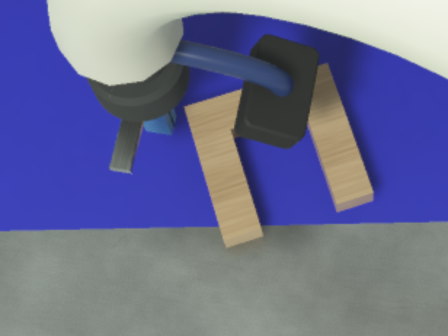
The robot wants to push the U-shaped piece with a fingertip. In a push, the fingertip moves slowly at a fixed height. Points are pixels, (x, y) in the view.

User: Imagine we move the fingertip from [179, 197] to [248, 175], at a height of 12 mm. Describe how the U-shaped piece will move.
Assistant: It slides, and turns counterclockwise by about 10° (seen from above).
